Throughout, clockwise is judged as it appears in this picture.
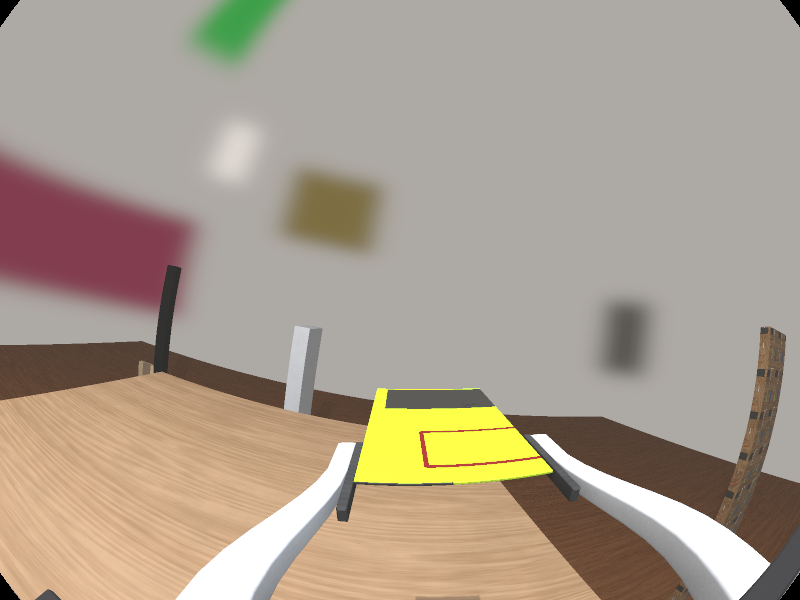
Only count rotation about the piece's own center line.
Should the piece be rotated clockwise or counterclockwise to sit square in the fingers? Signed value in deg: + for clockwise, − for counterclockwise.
-1
